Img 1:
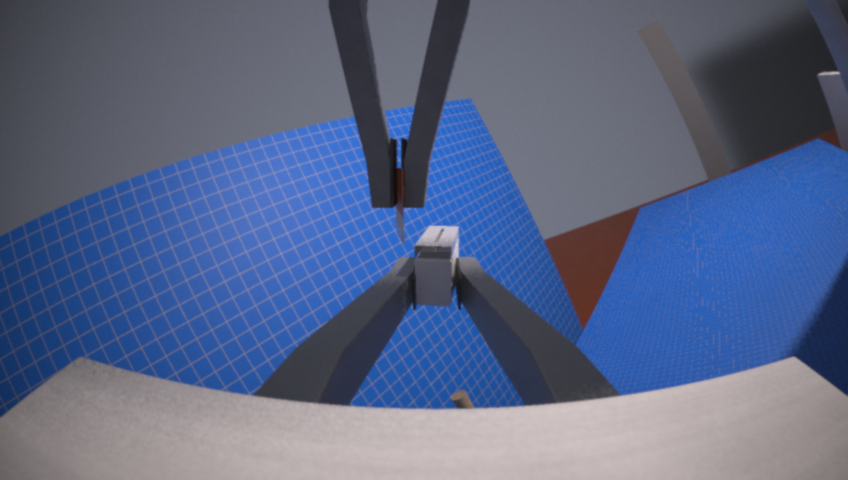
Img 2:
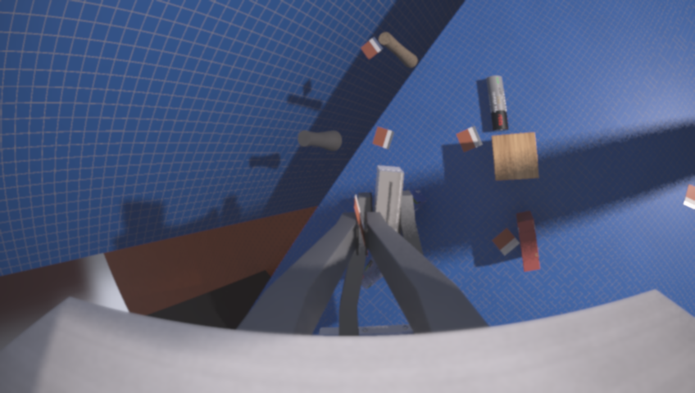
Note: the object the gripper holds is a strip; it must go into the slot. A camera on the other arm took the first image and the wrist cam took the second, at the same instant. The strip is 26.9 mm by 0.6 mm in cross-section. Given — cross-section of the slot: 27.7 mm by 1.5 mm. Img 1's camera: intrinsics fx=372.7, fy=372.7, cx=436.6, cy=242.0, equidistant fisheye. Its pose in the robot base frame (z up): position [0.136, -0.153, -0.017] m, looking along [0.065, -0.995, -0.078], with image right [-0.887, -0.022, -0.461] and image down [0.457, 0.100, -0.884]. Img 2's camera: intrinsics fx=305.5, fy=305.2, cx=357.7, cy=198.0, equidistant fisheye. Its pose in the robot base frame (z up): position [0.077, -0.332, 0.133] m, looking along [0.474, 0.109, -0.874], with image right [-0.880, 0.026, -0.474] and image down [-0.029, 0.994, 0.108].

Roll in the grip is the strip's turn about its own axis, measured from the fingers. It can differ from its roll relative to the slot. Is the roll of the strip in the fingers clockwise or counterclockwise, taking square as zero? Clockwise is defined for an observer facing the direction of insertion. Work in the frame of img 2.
counterclockwise
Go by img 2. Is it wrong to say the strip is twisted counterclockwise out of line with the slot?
No
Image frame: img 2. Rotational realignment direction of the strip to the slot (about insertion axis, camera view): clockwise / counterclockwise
clockwise
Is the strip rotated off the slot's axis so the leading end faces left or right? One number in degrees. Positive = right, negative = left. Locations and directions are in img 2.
0
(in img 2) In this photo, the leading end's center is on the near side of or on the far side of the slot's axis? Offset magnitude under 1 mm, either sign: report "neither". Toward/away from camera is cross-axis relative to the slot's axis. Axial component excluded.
far side
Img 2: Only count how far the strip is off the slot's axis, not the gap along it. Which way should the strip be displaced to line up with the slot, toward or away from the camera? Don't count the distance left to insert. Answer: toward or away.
toward
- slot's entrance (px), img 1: (439, 234)
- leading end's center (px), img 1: (399, 236)
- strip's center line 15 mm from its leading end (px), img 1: (399, 199)
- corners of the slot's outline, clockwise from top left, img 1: (441, 228), (444, 228), (437, 242), (433, 242)
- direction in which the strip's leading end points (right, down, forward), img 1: [0.00, 0.97, 0.22]
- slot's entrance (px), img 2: (388, 206)
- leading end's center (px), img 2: (361, 215)
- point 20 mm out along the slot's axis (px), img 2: (392, 216)
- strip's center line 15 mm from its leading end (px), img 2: (361, 223)
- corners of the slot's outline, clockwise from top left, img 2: (389, 182), (392, 182), (387, 229), (385, 229)
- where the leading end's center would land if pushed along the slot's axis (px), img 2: (361, 215)
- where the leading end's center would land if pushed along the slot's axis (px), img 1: (399, 237)
